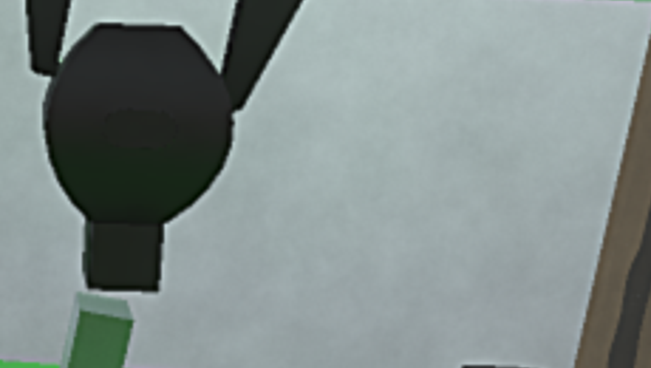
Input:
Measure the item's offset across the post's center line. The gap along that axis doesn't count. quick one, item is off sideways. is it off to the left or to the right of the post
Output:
to the right

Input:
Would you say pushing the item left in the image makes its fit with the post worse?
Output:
No

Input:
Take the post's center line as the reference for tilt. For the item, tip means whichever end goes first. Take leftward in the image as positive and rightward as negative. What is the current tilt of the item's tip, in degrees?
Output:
-9°

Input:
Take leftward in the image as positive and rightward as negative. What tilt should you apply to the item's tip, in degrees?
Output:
9°

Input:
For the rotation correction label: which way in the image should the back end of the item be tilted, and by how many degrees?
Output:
Right, 9°
